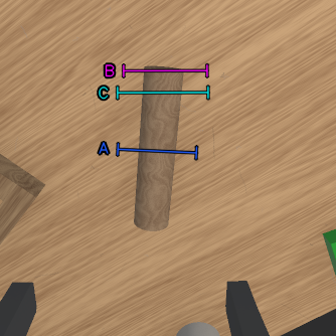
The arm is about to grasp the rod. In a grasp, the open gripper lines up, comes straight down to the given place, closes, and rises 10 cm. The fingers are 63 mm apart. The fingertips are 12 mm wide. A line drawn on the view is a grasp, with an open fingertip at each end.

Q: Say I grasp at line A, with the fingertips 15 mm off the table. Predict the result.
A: It's held firmly, and lifts cleanly.
